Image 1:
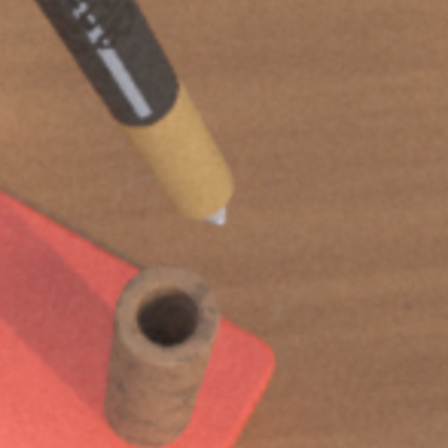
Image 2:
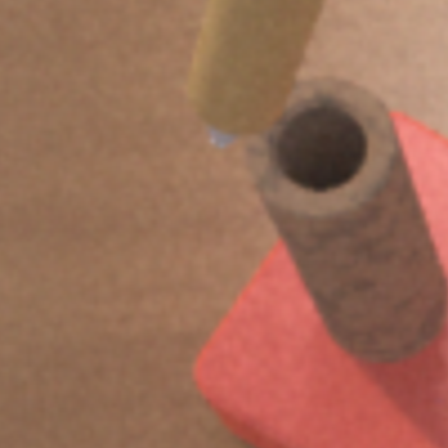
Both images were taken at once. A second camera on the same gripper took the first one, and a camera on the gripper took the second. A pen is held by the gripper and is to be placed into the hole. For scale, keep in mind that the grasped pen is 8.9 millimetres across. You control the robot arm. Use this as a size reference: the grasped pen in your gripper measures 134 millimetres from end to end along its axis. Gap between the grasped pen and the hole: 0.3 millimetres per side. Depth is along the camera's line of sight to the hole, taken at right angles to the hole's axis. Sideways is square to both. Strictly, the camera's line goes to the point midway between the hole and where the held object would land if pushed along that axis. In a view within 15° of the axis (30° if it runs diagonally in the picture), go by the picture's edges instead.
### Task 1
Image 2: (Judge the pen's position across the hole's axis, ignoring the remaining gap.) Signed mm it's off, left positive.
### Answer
9 mm

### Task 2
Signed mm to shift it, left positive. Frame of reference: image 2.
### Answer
-9 mm

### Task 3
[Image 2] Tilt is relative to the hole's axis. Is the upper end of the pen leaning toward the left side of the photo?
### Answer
No

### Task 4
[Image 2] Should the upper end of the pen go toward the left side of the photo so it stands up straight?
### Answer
Yes

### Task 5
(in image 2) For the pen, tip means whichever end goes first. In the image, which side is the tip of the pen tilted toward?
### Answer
Left

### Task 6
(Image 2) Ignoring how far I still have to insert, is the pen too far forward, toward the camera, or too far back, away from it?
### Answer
It's too far forward.
